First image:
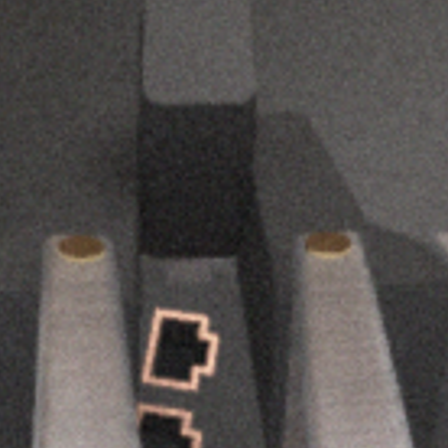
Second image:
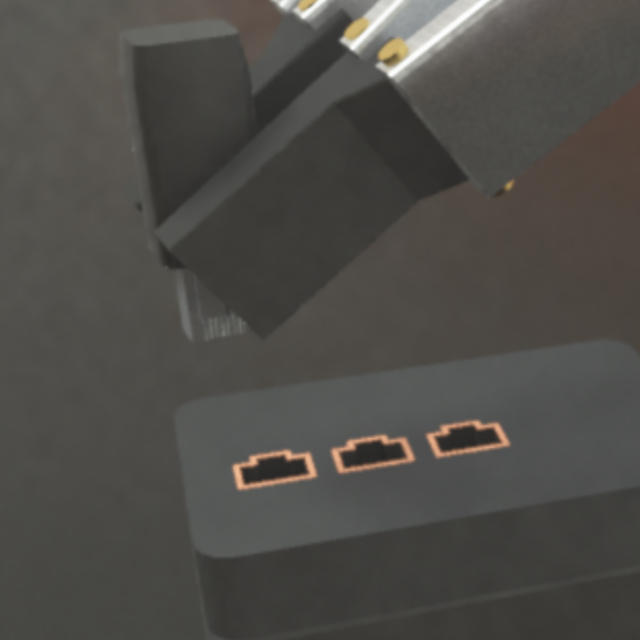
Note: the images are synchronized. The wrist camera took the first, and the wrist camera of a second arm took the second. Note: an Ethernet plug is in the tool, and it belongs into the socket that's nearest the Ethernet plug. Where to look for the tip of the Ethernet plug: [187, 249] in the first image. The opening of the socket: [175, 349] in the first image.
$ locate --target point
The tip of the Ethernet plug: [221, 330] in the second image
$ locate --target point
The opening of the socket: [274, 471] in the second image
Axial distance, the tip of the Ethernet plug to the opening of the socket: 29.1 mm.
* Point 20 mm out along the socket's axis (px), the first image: [177, 305]
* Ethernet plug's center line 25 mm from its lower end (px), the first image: [191, 165]
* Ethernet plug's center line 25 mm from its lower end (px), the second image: [202, 193]
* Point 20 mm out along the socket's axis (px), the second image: [261, 373]
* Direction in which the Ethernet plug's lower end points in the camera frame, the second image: [0.01, 0.88, 0.48]
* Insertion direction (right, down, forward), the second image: [0.01, 0.88, 0.48]
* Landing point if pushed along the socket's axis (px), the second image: [242, 475]
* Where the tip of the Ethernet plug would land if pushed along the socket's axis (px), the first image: [182, 319]

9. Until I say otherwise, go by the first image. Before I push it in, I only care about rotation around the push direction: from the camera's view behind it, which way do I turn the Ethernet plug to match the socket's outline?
Clockwise

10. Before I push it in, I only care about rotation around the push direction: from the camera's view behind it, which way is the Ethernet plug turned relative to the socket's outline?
Counterclockwise

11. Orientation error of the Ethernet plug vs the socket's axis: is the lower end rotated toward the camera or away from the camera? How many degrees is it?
0°

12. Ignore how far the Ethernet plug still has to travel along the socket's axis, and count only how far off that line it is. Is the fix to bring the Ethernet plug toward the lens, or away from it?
Toward the lens, 5.7 mm.

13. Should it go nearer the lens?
Yes
